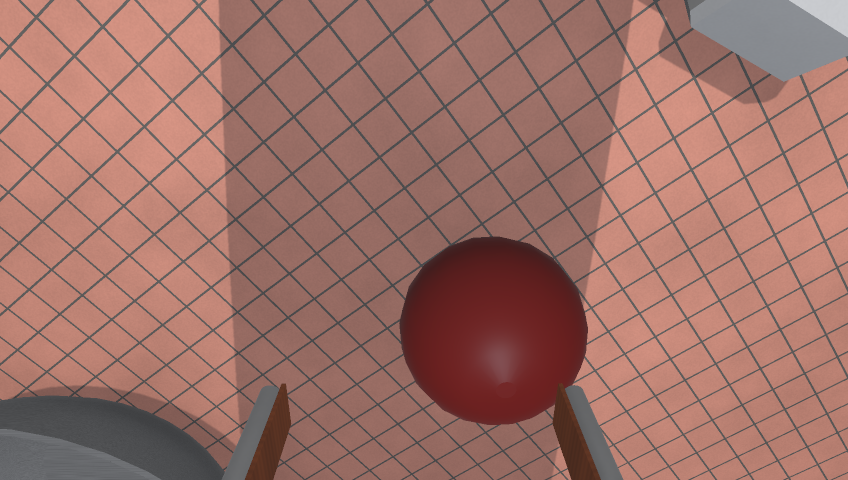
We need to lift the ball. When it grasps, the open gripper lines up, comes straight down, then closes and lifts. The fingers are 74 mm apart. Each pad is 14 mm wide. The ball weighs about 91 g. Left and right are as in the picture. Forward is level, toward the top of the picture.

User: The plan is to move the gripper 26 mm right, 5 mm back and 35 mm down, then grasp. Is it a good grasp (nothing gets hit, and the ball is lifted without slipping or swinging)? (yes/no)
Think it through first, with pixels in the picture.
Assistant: Open fingertips: [390, 342] and [602, 342]
Their height above the table: 41 mm
Way in: clear.
The fingers overlap it by 25 mm from their tips.
Width at the pads: 63 mm
Once gripped, the pads press on it about 10° from head-on.
Weight: about 91 g
Center of mass: [491, 327], 1 mm horizontally from the middle of where it's gripped
The pads can hold that.
Answer: yes

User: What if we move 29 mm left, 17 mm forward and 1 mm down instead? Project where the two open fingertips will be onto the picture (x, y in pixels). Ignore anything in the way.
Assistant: [172, 351] and [452, 351]

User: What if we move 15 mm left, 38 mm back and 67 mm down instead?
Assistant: [300, 362] and [471, 362]

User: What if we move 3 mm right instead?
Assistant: [301, 403] and [567, 403]
